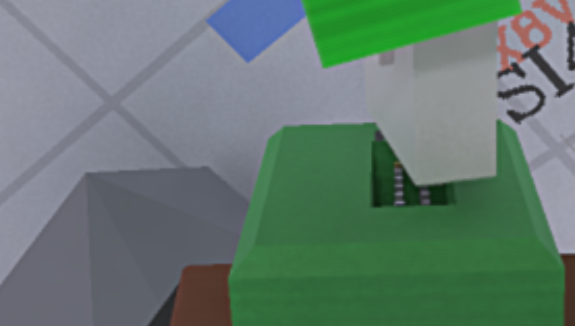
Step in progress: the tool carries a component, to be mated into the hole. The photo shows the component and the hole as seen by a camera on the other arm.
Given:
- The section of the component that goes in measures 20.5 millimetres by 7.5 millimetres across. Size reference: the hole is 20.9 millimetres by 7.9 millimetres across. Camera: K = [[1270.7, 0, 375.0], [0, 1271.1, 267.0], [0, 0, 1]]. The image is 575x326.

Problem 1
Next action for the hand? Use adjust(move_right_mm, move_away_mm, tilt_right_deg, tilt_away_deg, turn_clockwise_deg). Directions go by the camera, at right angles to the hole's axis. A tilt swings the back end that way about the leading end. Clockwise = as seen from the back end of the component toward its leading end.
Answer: adjust(-1.6, 1.2, 0, 5, 13)

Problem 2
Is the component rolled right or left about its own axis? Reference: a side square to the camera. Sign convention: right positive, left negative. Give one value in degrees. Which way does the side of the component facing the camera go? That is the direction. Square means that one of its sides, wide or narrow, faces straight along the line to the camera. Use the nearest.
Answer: +15

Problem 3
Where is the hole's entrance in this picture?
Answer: (411, 170)

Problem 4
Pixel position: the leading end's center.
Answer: (426, 142)

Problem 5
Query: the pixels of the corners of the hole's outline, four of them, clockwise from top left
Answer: (371, 141), (446, 139), (457, 204), (370, 207)

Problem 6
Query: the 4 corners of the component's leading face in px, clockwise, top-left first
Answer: (366, 110), (436, 103), (495, 178), (415, 187)

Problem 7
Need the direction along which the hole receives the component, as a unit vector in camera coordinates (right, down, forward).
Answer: [0.03, 0.92, 0.38]

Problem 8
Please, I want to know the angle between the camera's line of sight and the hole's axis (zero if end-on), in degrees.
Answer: 72

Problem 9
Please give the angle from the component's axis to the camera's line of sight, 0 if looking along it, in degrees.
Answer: 68

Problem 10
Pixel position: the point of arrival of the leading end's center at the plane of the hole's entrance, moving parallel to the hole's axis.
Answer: (427, 174)

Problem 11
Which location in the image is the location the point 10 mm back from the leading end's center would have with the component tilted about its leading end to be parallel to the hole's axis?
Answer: (424, 40)

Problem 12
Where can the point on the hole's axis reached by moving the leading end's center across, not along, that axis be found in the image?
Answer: (410, 139)
